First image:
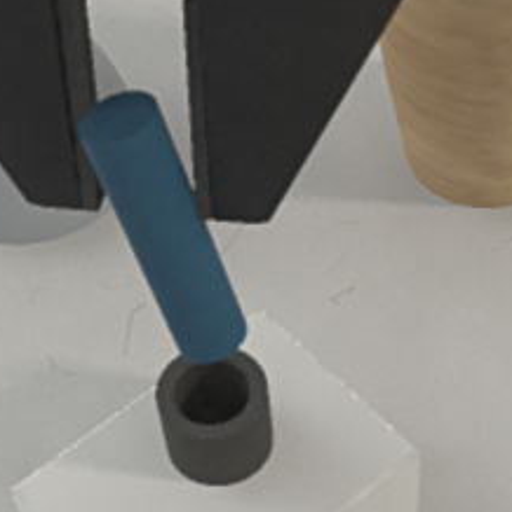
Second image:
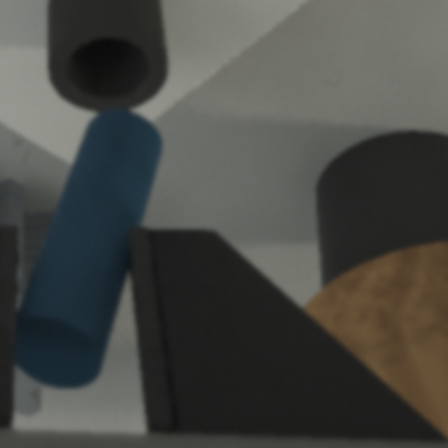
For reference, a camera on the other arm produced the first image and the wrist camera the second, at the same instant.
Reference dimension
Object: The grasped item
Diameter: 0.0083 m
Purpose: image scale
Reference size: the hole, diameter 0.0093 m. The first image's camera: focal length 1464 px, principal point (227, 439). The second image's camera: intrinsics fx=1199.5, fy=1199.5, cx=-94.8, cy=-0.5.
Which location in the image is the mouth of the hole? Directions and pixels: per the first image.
(211, 390)
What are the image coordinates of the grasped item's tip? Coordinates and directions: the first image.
(212, 336)
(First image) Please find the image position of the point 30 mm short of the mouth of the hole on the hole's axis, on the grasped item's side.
(185, 229)
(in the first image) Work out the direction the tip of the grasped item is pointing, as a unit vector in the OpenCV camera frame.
[0.29, 0.65, 0.70]
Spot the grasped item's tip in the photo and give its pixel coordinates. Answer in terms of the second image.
(123, 141)
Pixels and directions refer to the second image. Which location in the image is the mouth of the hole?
(108, 70)
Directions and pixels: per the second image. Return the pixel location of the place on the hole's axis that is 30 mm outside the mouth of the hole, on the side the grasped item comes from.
(122, 286)
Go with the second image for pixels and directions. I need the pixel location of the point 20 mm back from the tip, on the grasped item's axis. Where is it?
(81, 268)
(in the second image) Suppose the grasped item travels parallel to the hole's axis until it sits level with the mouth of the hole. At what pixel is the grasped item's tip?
(117, 69)
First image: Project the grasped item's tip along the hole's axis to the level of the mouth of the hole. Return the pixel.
(221, 391)
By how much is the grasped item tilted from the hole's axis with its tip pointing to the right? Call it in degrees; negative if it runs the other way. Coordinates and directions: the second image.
13.5
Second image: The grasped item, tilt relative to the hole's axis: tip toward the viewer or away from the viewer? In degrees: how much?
away, 9.8 deg
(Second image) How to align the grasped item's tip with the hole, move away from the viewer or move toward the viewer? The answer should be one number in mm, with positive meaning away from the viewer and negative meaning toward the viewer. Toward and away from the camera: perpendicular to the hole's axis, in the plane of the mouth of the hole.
0.0
